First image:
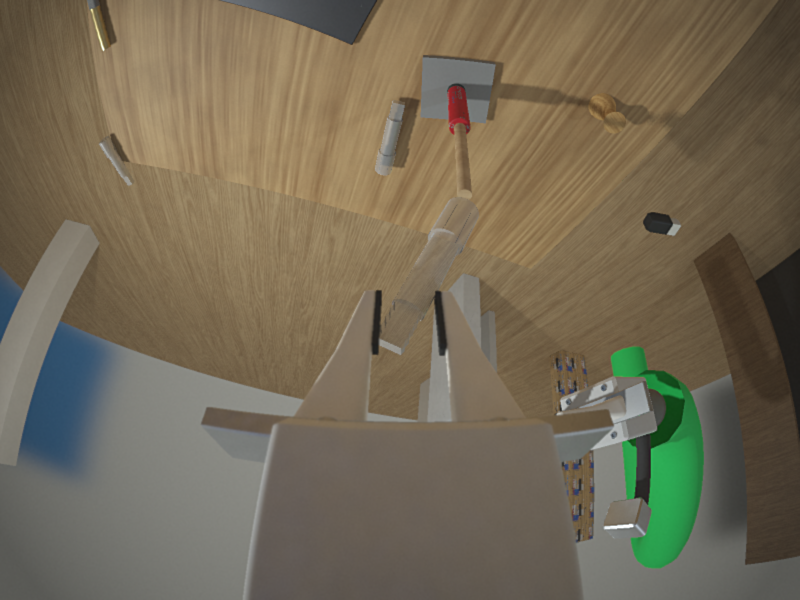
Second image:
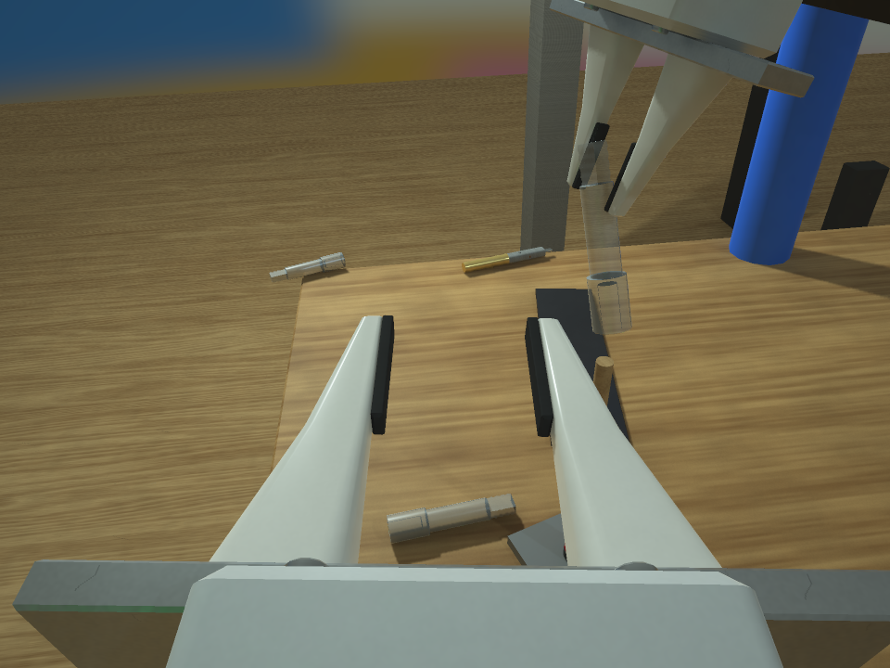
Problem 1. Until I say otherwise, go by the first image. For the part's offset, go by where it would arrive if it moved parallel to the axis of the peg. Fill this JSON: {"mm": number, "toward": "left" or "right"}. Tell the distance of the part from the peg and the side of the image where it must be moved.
{"mm": 1.1, "toward": "right"}
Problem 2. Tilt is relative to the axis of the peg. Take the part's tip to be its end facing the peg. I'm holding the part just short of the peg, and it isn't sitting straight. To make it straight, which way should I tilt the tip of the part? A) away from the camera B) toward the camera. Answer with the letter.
B
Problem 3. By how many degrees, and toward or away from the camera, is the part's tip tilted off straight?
4 degrees, away from the camera.
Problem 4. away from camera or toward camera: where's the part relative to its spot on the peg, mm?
toward camera, 3.0 mm
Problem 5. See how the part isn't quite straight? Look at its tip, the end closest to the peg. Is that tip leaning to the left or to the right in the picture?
Right
